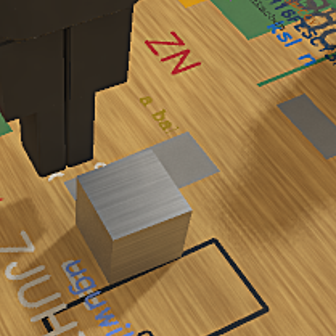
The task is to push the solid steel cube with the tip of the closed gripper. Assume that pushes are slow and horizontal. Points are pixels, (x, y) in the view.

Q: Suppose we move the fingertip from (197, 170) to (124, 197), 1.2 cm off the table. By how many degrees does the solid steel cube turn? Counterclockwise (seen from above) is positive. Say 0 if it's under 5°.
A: 21
